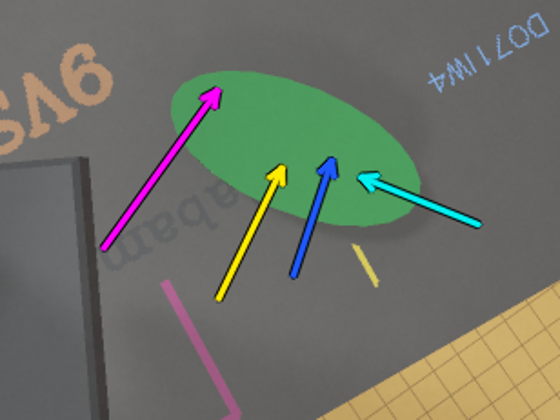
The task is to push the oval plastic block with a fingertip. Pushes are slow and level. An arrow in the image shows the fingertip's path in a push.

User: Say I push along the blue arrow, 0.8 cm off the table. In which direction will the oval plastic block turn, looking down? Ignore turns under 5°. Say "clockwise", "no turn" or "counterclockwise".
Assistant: counterclockwise
